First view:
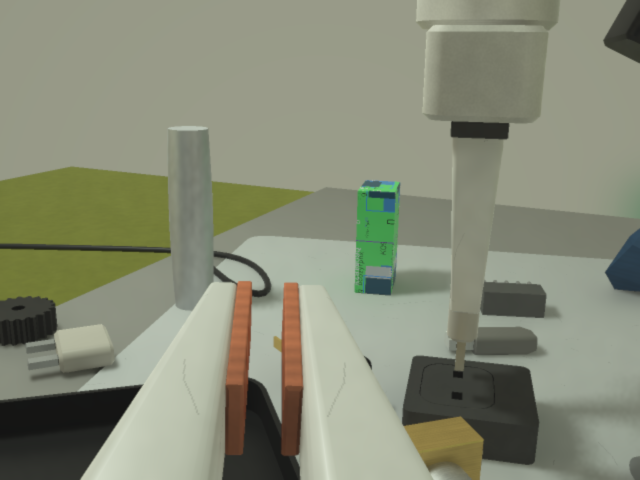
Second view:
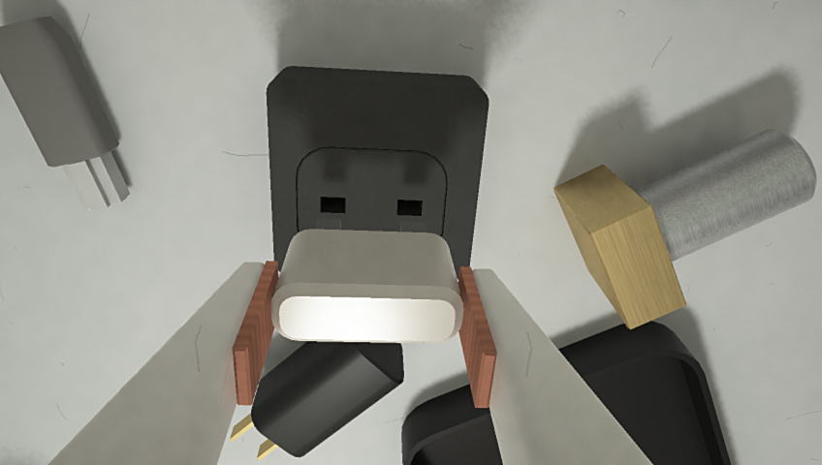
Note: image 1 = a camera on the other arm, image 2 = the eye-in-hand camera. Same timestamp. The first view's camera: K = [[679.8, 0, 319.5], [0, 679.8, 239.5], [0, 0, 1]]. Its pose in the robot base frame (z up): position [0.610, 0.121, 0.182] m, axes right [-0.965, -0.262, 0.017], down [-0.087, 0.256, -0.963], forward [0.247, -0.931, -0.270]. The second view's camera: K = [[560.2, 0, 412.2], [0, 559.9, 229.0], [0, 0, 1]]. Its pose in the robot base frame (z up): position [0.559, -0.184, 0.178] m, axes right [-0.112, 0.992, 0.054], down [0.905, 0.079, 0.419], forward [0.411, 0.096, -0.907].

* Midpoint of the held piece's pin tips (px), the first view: [459, 358]
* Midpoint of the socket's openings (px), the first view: [457, 384]
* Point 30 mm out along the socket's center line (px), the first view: [462, 326]
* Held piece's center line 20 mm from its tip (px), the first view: [462, 318]
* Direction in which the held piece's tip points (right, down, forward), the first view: [-0.02, 0.96, 0.27]
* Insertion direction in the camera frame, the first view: [-0.02, 0.96, 0.27]
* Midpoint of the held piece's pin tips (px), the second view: [370, 226]
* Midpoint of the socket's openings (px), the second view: [371, 206]
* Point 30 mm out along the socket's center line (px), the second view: [369, 254]
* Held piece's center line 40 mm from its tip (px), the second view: [368, 307]
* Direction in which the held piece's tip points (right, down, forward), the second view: [-0.06, -0.41, 0.91]
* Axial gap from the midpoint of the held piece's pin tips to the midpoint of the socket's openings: 13.8 mm
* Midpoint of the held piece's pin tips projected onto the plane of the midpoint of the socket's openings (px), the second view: [371, 206]
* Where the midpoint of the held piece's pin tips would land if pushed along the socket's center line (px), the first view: [457, 384]
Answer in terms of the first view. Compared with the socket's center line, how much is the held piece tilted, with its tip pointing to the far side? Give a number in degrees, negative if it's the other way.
0
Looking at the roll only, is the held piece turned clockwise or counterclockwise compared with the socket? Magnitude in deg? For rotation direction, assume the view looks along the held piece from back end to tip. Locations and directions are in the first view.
0°
